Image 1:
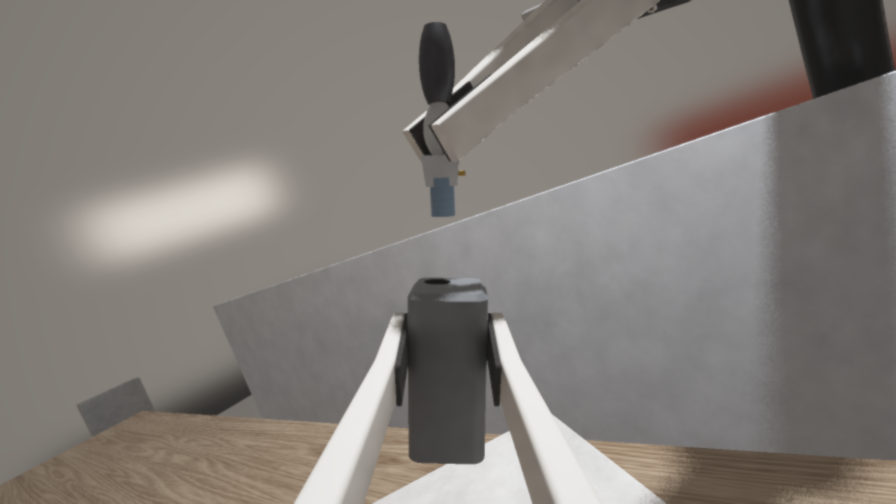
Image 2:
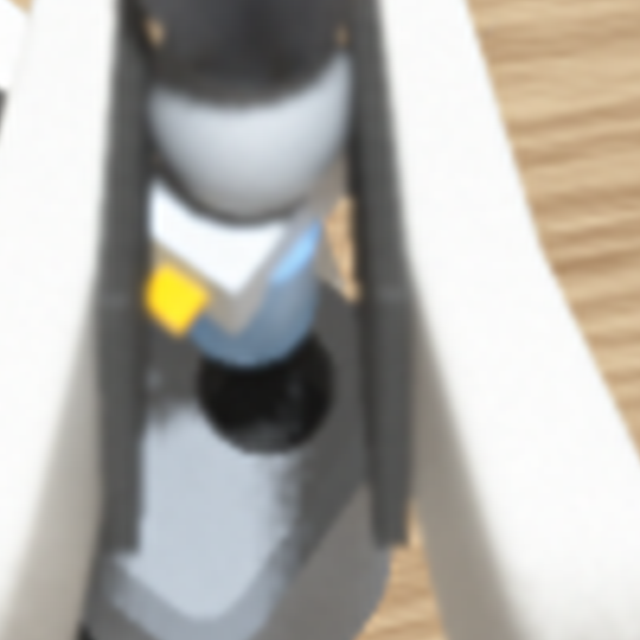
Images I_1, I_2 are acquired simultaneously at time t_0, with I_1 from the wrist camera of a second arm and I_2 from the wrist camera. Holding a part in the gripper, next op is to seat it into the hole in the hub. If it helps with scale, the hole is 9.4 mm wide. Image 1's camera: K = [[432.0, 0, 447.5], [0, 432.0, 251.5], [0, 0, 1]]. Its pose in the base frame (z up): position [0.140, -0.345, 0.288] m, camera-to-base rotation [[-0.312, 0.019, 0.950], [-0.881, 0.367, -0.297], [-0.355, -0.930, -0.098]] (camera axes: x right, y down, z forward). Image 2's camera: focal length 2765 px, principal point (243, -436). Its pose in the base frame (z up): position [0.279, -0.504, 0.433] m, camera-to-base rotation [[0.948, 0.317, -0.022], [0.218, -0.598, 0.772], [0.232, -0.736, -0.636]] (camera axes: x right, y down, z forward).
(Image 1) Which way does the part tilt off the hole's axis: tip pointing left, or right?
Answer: right
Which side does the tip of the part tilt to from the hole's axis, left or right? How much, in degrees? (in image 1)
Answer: 3° right
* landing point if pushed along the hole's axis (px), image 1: (442, 281)
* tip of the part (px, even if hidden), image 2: (246, 298)
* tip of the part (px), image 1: (443, 216)
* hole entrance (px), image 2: (266, 384)
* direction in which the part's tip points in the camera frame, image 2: [0.00, 0.58, 0.81]
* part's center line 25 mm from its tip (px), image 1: (440, 145)
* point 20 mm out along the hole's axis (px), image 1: (437, 228)
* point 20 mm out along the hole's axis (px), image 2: (265, 295)
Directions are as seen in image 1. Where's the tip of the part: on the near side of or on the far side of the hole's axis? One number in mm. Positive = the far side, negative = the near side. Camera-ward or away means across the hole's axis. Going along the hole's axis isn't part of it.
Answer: 0
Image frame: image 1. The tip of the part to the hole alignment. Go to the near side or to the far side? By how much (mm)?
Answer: 0 mm
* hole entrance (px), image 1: (437, 281)
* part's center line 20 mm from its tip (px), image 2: (248, 172)
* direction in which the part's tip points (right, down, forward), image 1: [0.04, 0.99, 0.16]
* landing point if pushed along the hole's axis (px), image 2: (248, 407)
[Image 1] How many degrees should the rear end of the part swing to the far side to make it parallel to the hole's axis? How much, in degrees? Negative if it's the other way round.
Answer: 1
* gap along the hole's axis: 25 mm
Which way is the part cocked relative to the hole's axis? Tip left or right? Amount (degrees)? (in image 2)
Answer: 1° left
